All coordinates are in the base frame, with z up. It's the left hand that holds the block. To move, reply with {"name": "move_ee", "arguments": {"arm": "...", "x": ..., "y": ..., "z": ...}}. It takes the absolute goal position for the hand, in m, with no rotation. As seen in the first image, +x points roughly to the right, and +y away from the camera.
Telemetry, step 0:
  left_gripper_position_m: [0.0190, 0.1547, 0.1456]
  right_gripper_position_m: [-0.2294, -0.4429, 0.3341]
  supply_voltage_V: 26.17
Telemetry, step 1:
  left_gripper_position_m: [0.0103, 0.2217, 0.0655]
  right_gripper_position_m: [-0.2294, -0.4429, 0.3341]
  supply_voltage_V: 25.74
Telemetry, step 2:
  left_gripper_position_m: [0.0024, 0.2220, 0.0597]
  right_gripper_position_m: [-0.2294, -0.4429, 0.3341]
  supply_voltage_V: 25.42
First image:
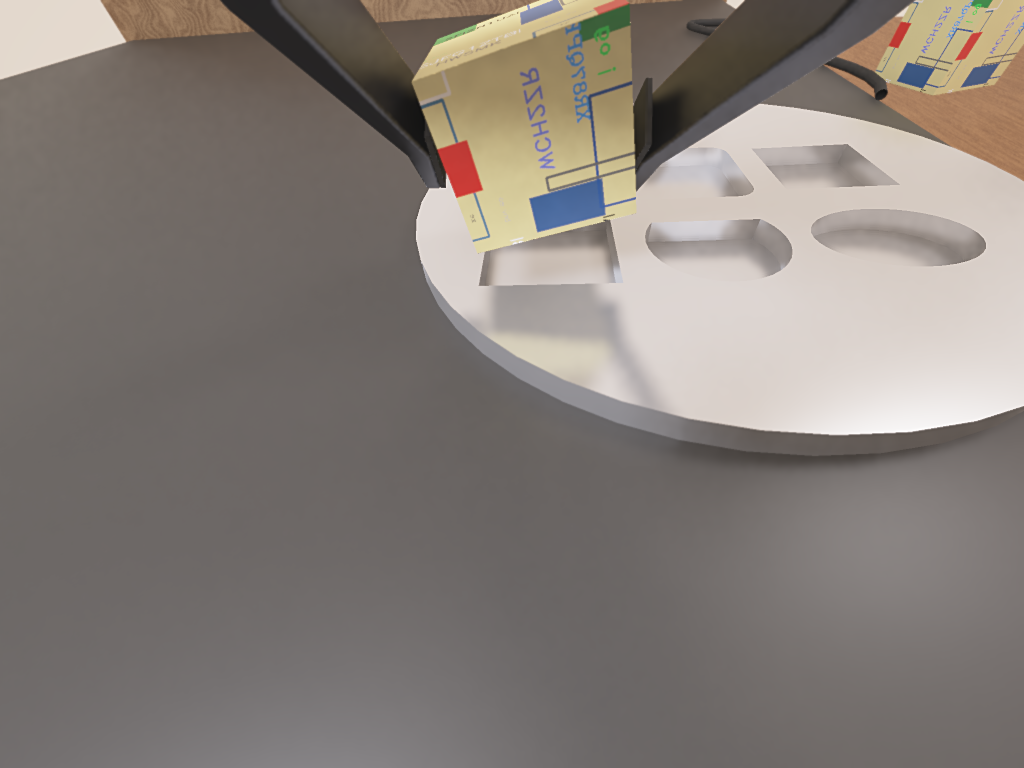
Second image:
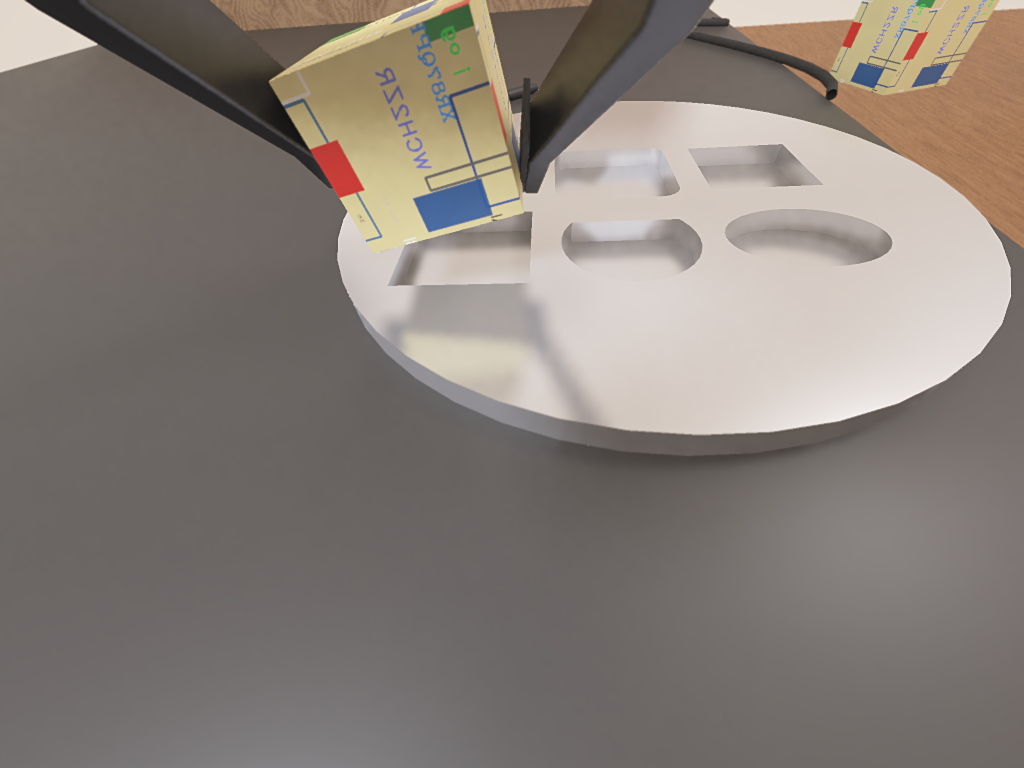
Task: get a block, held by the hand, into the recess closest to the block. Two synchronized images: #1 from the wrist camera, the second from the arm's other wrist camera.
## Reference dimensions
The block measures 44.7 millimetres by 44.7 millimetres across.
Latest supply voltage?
25.42 V

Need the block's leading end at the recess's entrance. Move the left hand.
{"name": "move_ee", "arguments": {"arm": "left", "x": 0.0031, "y": 0.2276, "z": 0.0398}}

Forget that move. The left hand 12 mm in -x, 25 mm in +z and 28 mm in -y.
{"name": "move_ee", "arguments": {"arm": "left", "x": -0.0096, "y": 0.1940, "z": 0.0847}}
